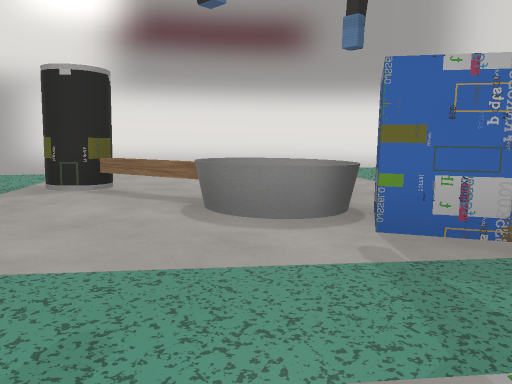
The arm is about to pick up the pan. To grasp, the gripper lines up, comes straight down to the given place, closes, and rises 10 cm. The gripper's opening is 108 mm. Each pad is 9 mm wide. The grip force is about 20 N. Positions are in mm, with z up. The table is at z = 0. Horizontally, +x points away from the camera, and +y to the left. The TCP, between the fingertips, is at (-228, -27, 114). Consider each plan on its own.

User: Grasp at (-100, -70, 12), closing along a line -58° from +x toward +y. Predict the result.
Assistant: It swings in the fingers, since they grip too far from its center of mass.

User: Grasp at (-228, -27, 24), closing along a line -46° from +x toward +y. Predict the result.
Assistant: A finger hits the pan on the way in.

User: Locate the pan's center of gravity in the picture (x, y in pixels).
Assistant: (263, 189)
